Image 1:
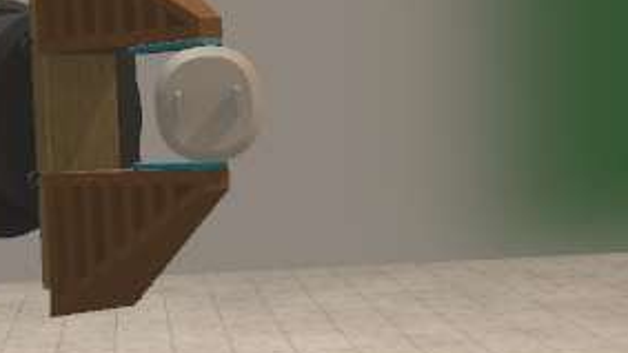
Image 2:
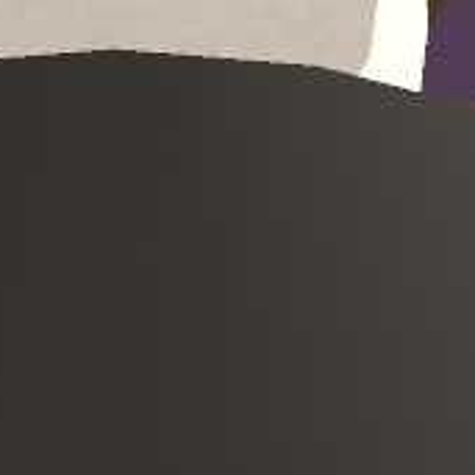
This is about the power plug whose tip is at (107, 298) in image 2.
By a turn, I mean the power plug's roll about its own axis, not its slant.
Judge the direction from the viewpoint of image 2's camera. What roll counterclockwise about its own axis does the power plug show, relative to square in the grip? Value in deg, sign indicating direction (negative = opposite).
-2
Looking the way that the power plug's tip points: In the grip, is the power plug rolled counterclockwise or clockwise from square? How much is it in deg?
2° clockwise
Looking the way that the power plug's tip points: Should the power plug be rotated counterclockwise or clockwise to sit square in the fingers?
Counterclockwise
